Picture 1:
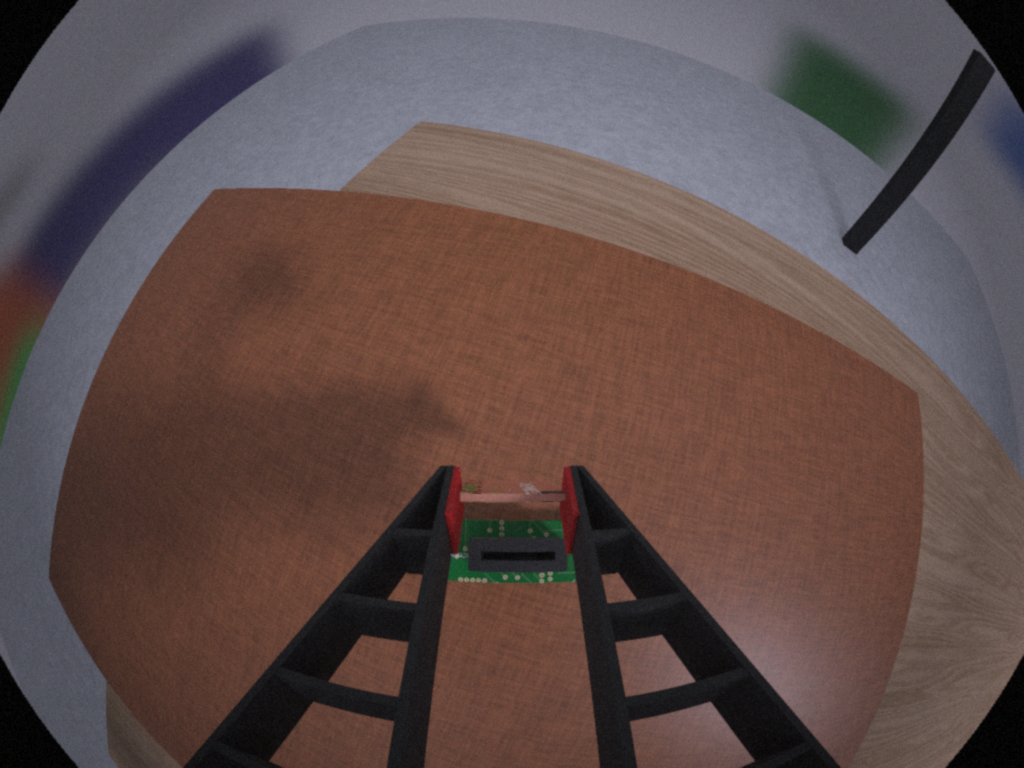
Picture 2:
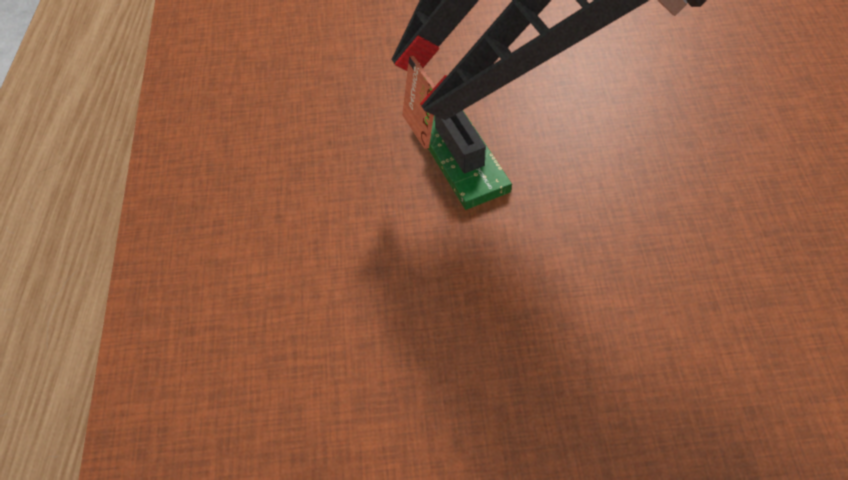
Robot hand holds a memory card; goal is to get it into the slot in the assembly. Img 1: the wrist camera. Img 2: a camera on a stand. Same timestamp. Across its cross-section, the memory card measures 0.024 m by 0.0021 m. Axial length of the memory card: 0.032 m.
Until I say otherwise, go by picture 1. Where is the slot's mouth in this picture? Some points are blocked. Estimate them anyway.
[517, 556]
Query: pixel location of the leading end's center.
[506, 483]
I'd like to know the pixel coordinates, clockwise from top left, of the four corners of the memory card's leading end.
[468, 479], [545, 480], [545, 486], [468, 486]
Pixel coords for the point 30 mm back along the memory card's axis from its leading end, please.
[512, 496]
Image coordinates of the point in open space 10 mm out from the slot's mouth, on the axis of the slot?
[518, 559]
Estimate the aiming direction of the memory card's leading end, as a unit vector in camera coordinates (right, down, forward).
[-0.06, 0.17, 0.98]
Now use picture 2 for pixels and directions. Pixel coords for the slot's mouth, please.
[459, 126]
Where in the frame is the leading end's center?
[415, 131]
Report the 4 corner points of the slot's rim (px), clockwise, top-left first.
[445, 110], [451, 107], [474, 143], [468, 145]
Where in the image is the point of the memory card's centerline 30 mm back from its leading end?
[422, 76]
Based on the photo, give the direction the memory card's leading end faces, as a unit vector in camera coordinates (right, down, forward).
[-0.12, 0.66, 0.74]
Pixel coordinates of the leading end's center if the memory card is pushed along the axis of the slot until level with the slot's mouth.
[416, 149]
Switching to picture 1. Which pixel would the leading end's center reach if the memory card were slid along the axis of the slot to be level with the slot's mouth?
[507, 487]
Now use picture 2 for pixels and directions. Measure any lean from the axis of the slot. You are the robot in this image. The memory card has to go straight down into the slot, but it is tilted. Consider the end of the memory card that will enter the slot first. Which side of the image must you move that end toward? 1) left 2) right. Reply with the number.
2
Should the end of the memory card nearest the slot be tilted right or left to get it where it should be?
right
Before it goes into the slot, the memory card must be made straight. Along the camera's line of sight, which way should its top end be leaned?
Toward the camera
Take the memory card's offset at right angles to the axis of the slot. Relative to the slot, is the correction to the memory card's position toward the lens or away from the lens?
Away from the lens
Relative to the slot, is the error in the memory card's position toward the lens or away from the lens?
Toward the lens
